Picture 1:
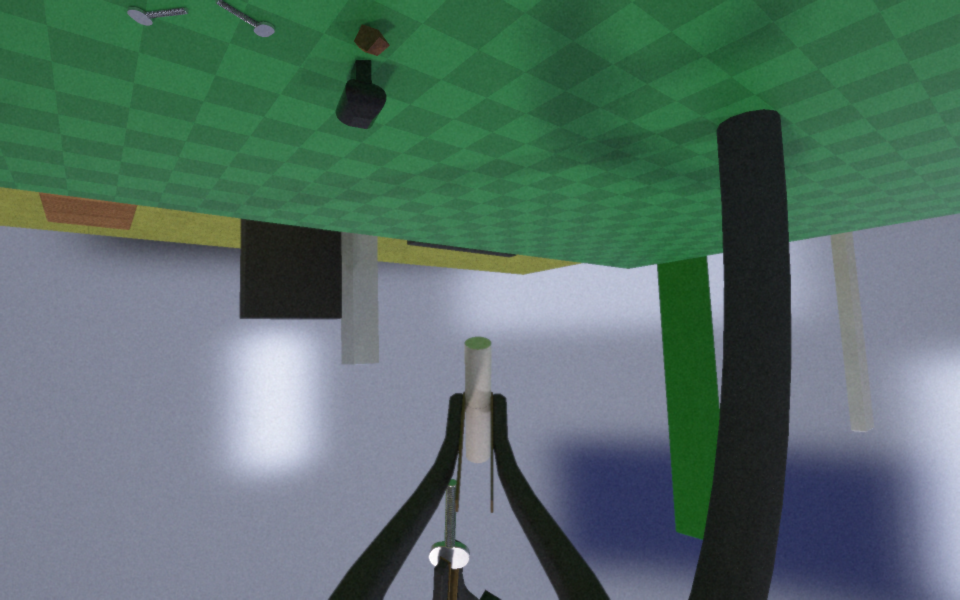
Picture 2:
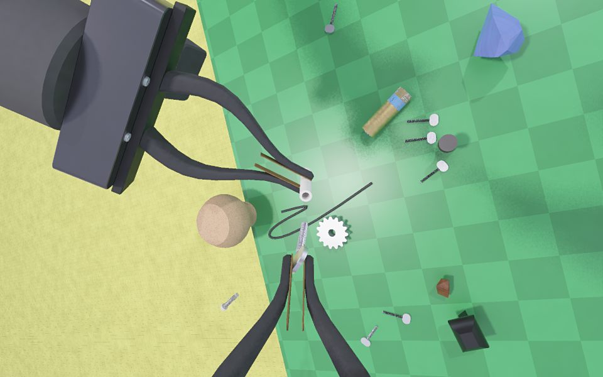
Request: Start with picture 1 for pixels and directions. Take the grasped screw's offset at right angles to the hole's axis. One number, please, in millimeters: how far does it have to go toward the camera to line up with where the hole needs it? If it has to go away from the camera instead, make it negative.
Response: +5.4 mm
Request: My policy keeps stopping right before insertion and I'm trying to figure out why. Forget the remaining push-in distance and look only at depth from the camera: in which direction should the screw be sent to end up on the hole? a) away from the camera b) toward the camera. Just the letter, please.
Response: b
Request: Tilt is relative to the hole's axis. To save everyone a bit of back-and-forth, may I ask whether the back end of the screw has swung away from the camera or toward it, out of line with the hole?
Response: Toward
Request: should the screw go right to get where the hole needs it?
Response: yes
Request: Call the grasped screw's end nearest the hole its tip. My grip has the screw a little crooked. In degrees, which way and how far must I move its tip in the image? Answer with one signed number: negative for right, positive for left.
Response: 3°
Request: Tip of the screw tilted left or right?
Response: Right
